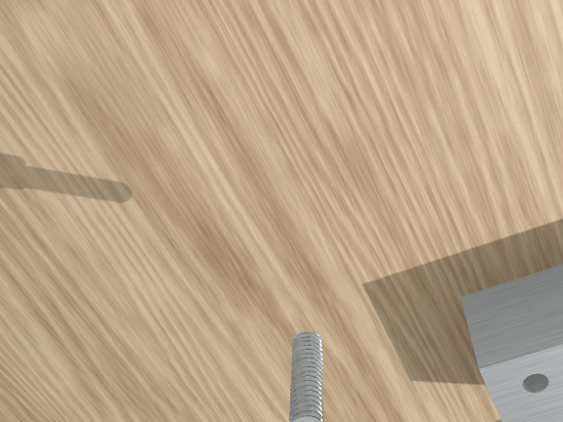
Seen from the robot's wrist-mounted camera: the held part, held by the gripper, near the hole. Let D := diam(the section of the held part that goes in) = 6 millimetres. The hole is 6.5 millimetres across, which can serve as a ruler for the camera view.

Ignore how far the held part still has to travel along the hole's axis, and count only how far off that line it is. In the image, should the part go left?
No
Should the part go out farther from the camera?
Yes
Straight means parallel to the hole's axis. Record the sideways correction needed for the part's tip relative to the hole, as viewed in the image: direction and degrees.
Right, 3°
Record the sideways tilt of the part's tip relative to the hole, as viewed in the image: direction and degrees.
Left, 3°
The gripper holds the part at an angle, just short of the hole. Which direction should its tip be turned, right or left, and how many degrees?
Right, 3 degrees
